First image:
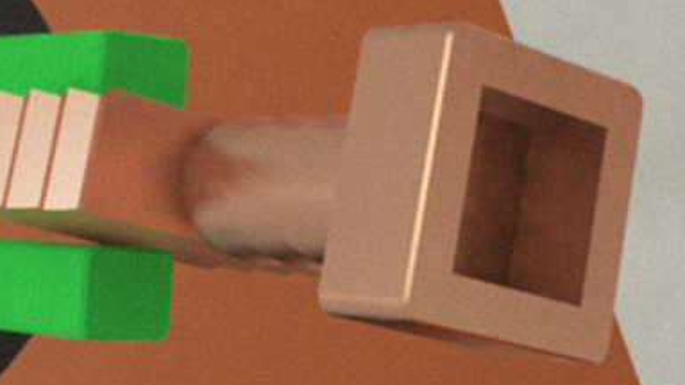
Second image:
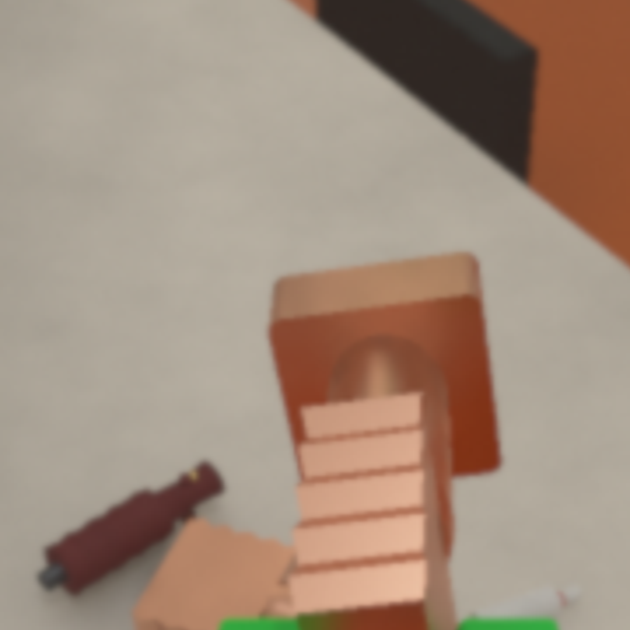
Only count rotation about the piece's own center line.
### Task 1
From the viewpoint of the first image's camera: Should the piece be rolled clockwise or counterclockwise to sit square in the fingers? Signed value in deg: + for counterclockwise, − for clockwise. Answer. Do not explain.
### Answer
8.6
